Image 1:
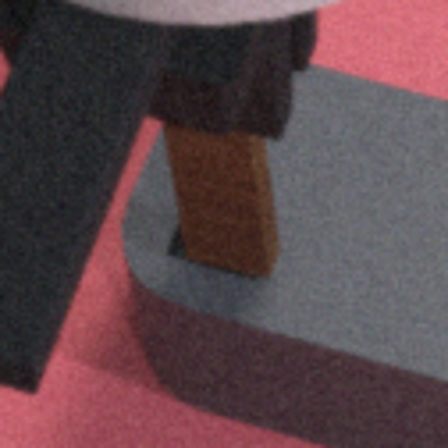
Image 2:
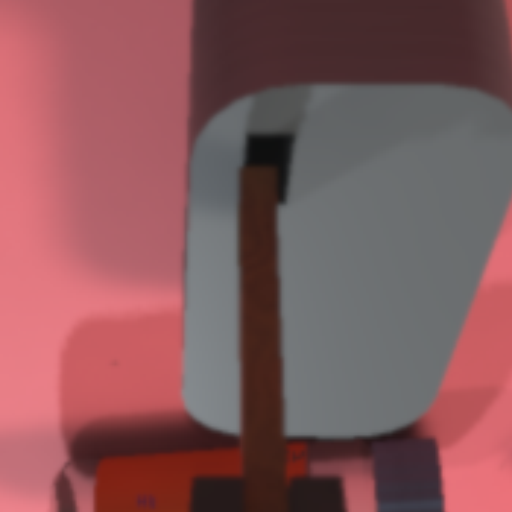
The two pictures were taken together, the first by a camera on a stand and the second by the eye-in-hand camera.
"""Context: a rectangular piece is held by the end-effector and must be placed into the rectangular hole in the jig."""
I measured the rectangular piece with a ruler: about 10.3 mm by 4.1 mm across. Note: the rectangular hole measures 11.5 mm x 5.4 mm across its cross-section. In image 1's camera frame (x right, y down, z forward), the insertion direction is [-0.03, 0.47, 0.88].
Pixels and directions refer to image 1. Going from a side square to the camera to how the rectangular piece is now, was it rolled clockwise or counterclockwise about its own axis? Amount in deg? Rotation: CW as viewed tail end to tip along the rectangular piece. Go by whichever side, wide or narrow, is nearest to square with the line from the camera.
26° clockwise

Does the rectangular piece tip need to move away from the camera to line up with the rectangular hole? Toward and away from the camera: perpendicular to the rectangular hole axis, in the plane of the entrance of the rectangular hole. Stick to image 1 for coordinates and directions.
yes

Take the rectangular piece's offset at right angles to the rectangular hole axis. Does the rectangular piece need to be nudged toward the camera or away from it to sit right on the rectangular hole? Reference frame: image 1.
Away from it
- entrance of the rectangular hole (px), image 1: [218, 249]
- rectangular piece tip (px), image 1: [233, 254]
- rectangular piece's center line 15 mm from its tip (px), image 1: [222, 186]
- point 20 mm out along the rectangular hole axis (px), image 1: [202, 158]
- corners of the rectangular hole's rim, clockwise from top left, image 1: [180, 218], [272, 243], [256, 280], [164, 255]
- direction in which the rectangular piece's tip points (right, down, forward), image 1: [-0.03, 0.47, 0.88]
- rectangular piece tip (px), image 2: [255, 198]
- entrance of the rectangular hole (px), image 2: [266, 170]
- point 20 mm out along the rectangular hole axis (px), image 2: [271, 315]
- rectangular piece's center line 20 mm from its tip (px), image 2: [259, 343]
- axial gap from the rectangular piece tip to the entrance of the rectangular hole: 2 mm
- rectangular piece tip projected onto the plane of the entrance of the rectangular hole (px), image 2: [255, 185]
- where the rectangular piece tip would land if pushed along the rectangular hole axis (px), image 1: [235, 262]

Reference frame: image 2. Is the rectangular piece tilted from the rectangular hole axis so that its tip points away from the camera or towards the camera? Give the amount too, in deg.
0°
